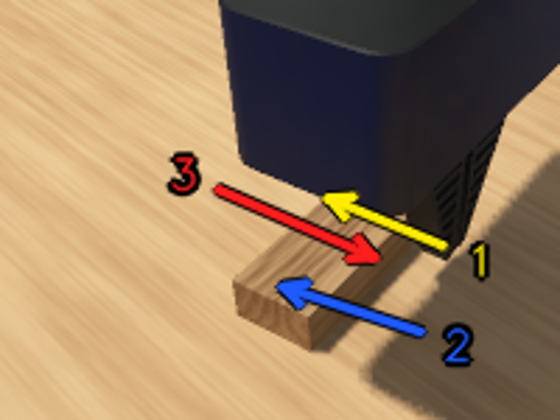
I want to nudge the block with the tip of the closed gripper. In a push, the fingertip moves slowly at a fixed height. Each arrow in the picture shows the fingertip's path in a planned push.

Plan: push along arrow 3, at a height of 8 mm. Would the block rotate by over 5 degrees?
Yes
